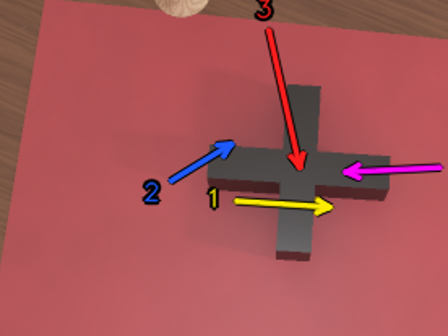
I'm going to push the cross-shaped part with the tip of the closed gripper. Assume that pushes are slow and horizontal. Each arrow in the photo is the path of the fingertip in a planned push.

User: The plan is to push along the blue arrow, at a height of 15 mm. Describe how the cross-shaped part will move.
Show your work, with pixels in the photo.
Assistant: The push goes from (171, 180) to (231, 144).
In the photo, it goes mostly right.
The center of mass is at (298, 173).
The push's line passes above the center of mass.
Pushing right, above the center of mass, turns it clockwise.
Answer: It slides, and turns clockwise by about 15° (seen from above).
